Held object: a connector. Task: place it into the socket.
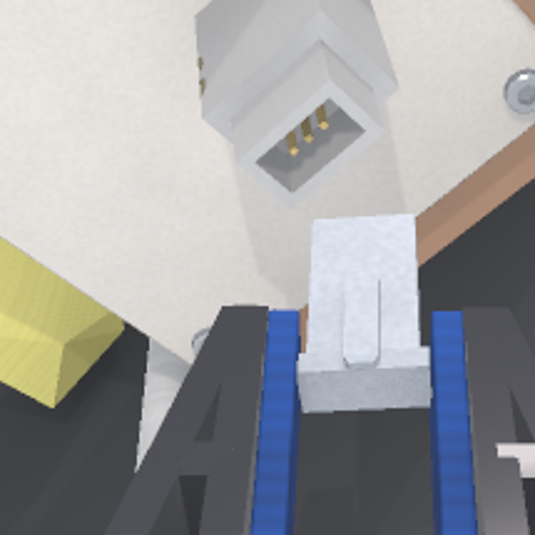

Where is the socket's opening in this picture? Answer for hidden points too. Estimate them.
[310, 146]
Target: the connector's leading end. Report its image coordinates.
[365, 233]
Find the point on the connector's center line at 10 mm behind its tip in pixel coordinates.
[365, 313]
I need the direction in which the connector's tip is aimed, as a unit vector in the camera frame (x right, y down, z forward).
[0.01, -0.73, 0.68]
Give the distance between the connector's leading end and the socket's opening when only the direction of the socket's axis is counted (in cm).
1.17
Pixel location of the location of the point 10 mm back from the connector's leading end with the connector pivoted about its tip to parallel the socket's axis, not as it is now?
[382, 302]
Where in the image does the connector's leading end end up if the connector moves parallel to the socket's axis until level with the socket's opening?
[348, 163]
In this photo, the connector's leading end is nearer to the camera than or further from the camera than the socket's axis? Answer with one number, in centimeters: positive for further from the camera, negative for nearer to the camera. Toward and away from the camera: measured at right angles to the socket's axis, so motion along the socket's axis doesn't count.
0.28
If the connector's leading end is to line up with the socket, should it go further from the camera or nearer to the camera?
nearer
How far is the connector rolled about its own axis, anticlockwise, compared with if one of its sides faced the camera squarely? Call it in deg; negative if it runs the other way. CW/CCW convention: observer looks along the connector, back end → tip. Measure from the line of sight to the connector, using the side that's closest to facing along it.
5
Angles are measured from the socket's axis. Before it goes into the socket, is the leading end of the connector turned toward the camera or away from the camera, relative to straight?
toward
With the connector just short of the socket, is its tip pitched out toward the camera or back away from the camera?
Out toward the camera
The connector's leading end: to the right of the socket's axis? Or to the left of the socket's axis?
right
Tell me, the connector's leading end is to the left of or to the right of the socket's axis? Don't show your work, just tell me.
right
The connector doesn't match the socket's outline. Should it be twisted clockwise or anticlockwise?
anticlockwise
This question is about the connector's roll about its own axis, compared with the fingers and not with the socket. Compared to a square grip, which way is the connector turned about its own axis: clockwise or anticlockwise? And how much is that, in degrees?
5° anticlockwise
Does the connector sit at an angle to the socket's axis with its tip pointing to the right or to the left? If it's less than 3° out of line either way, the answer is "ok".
right
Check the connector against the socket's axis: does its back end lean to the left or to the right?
left
